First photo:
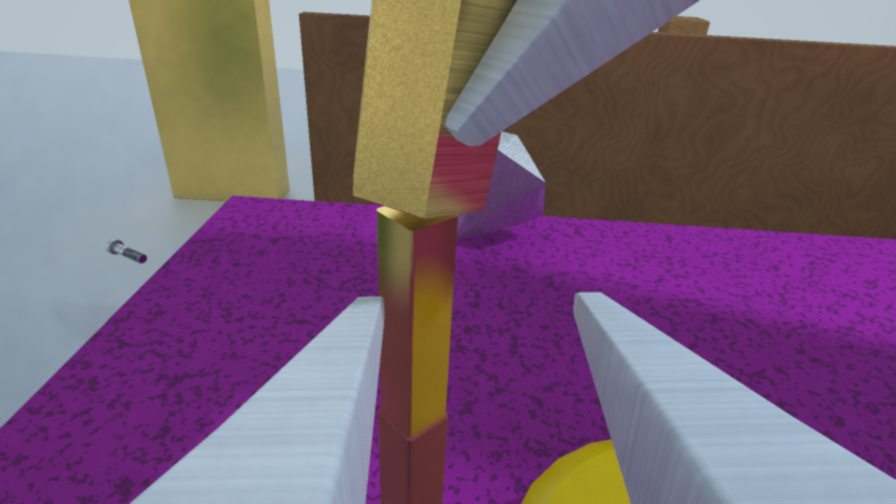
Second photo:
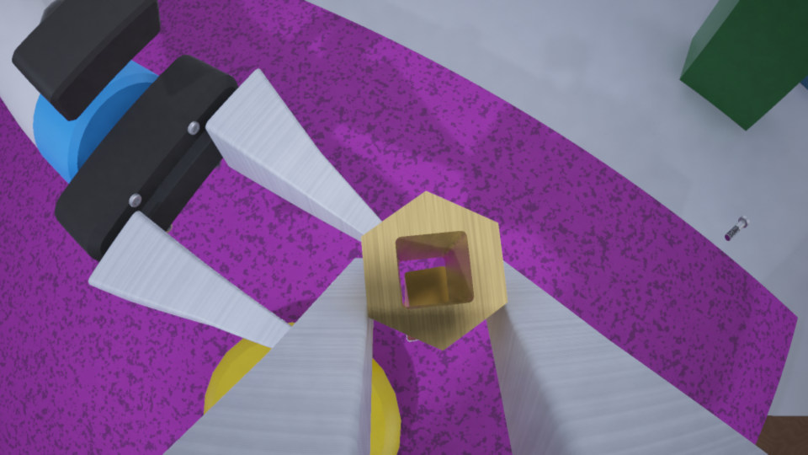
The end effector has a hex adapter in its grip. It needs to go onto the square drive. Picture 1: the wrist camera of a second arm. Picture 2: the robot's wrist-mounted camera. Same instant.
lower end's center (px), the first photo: (416, 191)
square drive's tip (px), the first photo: (417, 212)
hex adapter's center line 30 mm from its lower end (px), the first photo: (441, 32)
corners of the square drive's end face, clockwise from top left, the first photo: (374, 209), (421, 194), (460, 215), (412, 232)
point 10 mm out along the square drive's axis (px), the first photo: (418, 167)
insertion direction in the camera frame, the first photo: [-0.05, 0.87, 0.50]
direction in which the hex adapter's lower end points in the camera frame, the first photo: [-0.17, 0.89, 0.42]
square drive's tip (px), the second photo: (428, 289)
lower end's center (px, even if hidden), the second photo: (423, 281)
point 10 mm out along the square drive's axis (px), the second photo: (430, 282)
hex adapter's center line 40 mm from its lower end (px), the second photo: (432, 272)
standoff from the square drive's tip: 0.6 cm
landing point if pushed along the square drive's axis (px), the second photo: (423, 285)
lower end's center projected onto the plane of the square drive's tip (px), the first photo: (416, 216)
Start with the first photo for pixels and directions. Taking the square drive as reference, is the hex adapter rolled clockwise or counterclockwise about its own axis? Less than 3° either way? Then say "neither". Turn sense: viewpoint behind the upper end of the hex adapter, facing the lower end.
clockwise
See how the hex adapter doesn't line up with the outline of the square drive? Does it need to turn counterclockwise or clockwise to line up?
counterclockwise
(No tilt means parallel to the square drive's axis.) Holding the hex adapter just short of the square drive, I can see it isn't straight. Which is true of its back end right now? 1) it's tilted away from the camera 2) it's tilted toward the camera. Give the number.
1
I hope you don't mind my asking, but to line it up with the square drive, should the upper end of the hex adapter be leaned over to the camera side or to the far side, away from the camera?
Camera side
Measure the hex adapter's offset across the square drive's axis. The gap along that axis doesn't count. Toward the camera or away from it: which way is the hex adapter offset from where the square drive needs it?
Toward
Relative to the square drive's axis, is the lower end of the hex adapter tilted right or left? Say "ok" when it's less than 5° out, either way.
left
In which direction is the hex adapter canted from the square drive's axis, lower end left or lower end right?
left
